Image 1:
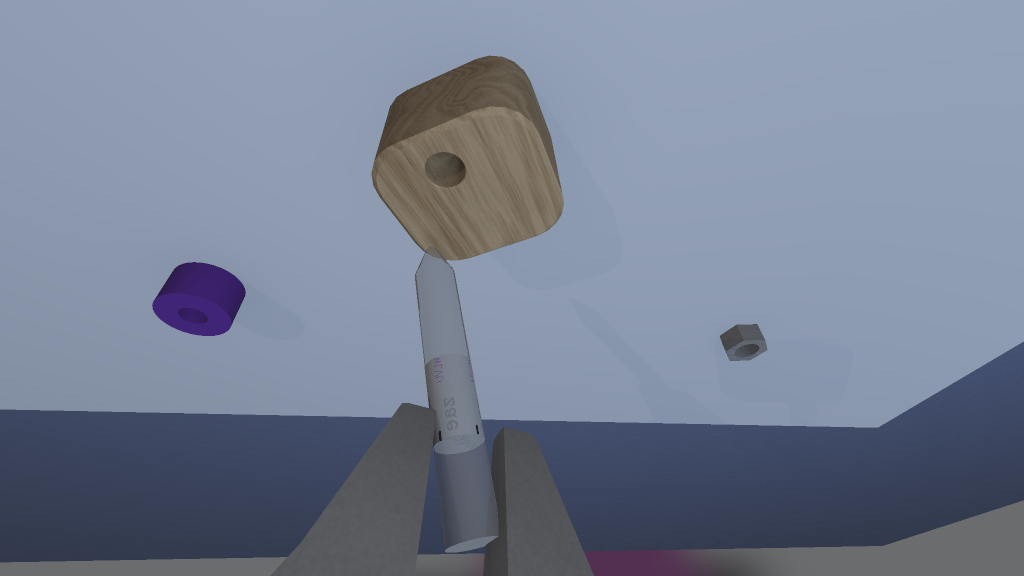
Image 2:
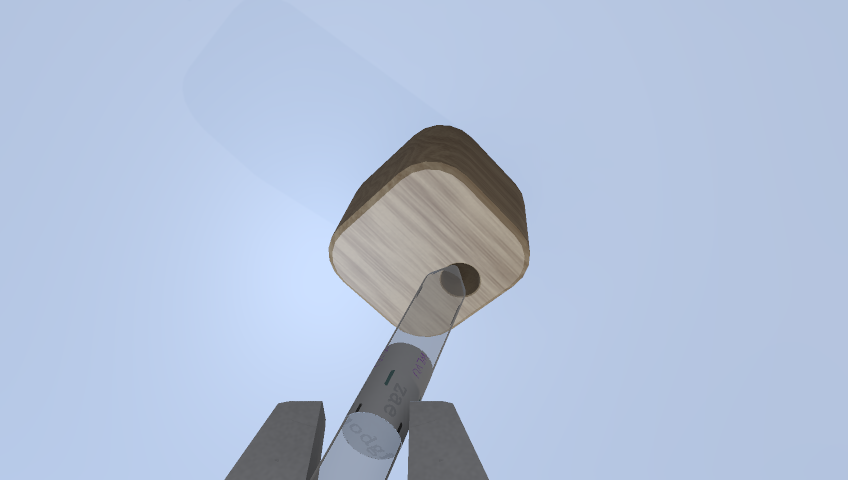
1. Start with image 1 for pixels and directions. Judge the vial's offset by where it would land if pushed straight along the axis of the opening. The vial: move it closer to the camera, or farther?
Closer

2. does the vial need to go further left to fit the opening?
no

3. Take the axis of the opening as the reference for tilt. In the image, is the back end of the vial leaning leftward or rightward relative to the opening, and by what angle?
Rightward, 10°

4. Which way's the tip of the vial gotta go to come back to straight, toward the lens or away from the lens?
Away

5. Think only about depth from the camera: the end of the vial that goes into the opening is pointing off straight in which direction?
Toward the camera

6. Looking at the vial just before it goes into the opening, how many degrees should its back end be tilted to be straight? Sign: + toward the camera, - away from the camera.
+2°
